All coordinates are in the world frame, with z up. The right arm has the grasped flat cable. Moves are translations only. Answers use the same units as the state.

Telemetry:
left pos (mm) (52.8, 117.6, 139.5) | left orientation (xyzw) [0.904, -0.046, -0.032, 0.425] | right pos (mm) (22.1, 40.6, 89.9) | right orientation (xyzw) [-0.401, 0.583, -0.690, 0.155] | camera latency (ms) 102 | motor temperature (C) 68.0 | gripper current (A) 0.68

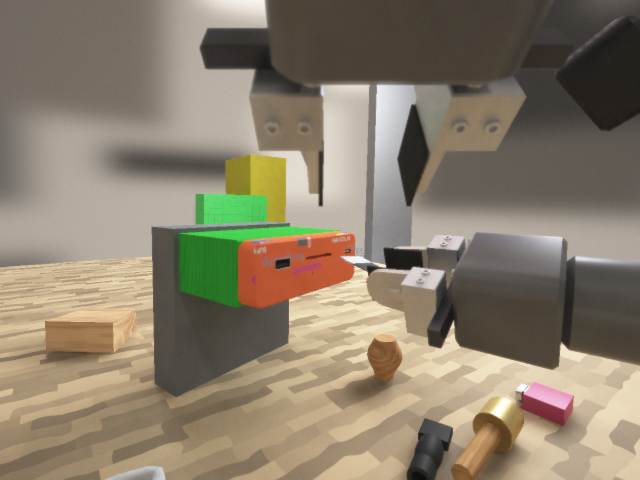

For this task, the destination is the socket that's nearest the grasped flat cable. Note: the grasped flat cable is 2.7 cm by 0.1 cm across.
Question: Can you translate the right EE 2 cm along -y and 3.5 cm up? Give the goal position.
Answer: (22.1, 20.6, 124.9)
